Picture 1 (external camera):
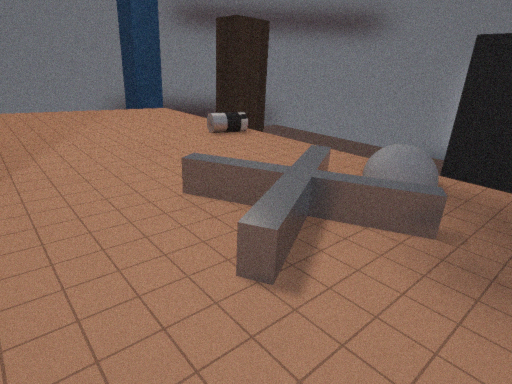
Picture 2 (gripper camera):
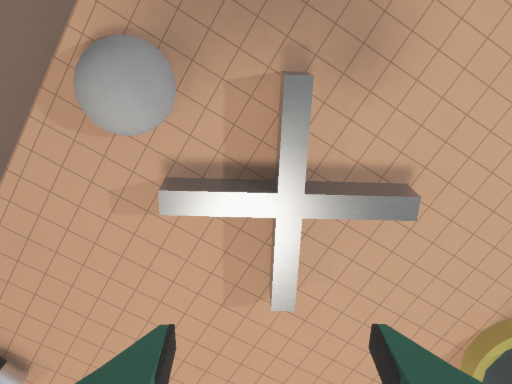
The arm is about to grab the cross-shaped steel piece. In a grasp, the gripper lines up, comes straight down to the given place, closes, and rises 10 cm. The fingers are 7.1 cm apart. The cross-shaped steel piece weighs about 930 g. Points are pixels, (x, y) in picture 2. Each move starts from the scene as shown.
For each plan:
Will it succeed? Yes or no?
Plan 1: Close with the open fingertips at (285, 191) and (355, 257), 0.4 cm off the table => No
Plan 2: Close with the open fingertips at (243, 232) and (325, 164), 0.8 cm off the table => Yes
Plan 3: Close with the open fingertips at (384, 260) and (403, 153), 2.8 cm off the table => No
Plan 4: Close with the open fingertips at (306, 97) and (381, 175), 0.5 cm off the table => No
